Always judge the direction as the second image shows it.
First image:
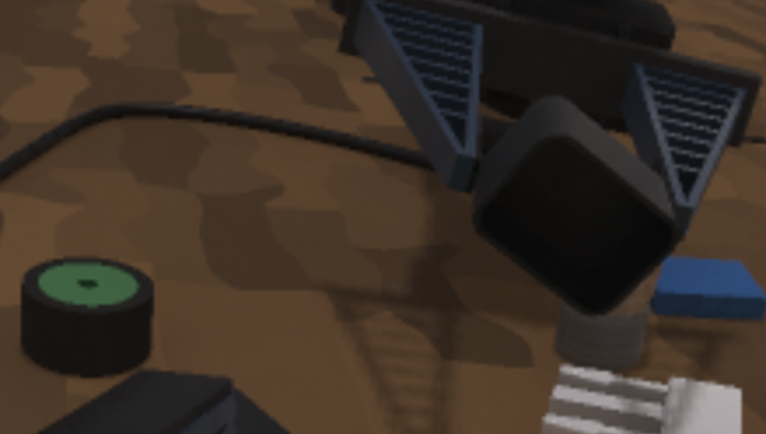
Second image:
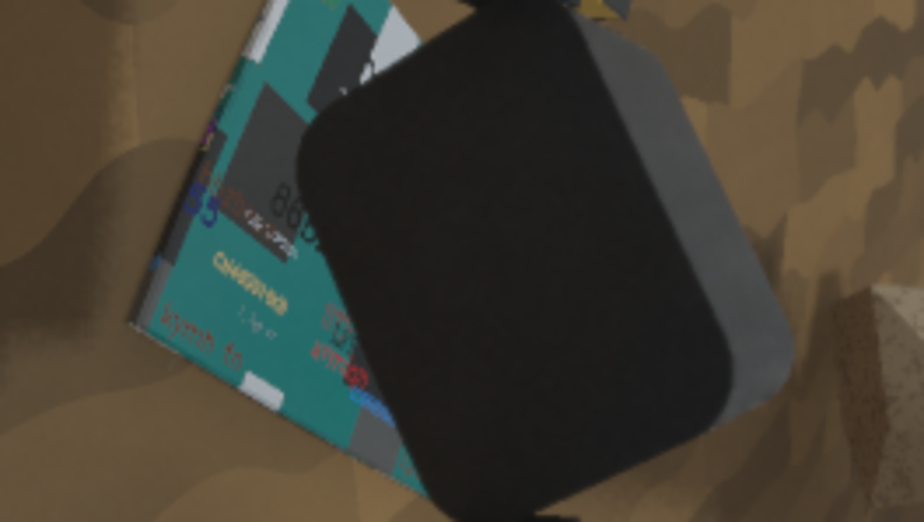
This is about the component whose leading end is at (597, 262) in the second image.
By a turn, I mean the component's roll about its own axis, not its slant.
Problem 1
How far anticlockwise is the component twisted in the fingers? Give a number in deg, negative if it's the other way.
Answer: +26
